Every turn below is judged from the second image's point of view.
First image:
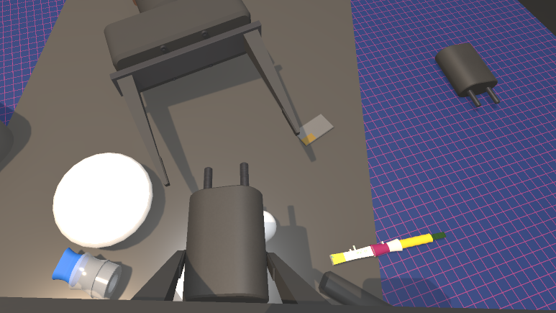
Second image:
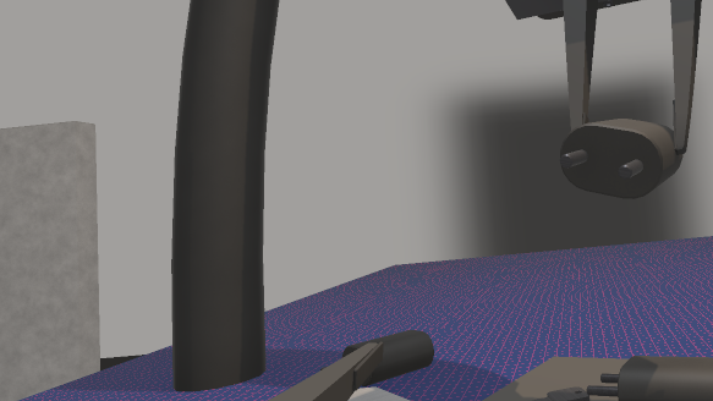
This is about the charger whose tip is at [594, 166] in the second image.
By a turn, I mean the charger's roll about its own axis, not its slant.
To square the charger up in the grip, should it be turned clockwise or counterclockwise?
Counterclockwise
